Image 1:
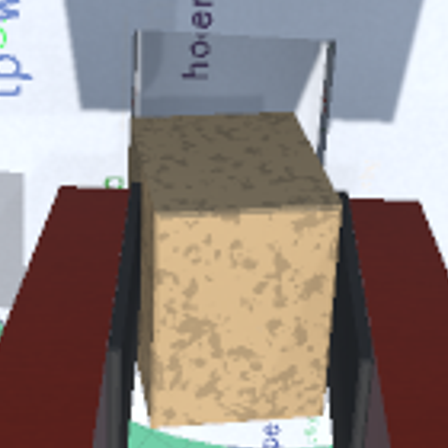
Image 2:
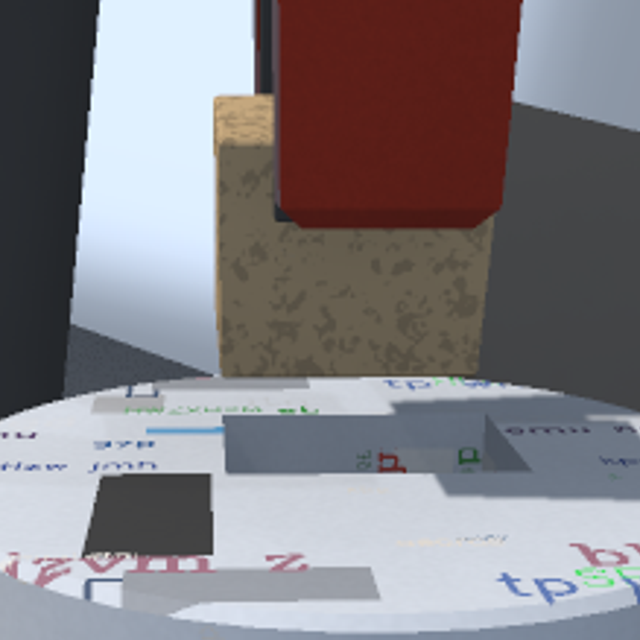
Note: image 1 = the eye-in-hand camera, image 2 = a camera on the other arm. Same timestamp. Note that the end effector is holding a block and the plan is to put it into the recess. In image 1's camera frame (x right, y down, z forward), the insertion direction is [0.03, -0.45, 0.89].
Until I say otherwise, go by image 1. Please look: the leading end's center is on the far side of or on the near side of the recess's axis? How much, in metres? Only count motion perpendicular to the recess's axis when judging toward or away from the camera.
Far side, 0.0026 m
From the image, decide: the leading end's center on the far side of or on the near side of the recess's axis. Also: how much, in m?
Far side, 0.0026 m
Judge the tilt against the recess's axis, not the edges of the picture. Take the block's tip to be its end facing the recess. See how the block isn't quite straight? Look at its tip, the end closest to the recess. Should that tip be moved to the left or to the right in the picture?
Right
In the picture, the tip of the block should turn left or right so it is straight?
right
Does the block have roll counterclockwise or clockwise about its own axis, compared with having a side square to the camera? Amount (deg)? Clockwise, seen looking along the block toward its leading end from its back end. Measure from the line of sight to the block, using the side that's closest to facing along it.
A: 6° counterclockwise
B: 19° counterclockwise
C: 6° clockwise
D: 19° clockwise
D
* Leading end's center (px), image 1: [207, 213]
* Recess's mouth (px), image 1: [227, 153]
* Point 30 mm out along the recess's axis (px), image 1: [226, 299]
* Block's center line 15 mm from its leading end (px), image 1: [233, 288]
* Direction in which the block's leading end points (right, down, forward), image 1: [-0.16, -0.45, 0.88]
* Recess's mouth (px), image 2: [366, 441]
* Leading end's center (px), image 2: [339, 344]
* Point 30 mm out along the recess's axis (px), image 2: [377, 111]
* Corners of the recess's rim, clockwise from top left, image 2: [222, 415], [485, 413], [533, 471], [225, 475]
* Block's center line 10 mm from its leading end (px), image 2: [344, 240]
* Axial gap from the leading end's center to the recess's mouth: 0.0091 m
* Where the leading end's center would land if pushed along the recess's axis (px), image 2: [337, 436]
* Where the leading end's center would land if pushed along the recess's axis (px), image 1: [208, 174]
